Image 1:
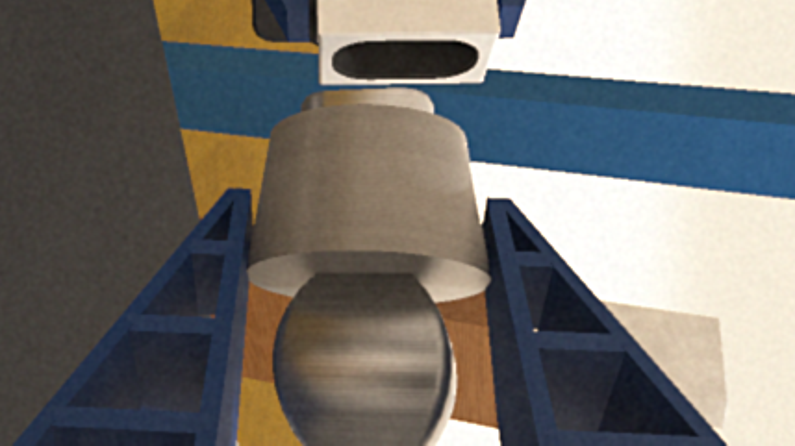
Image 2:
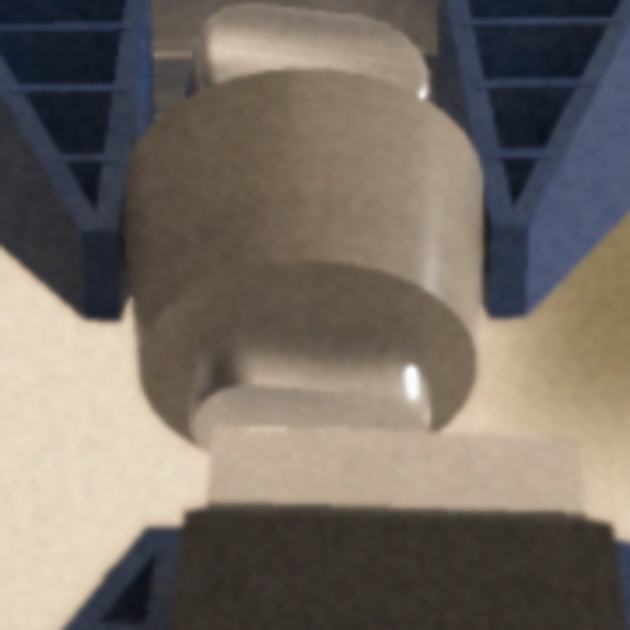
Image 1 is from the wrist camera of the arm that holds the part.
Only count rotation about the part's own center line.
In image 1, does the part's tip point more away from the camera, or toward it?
away

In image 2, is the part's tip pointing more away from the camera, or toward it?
toward

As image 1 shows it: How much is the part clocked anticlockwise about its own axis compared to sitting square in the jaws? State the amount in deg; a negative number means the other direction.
+10
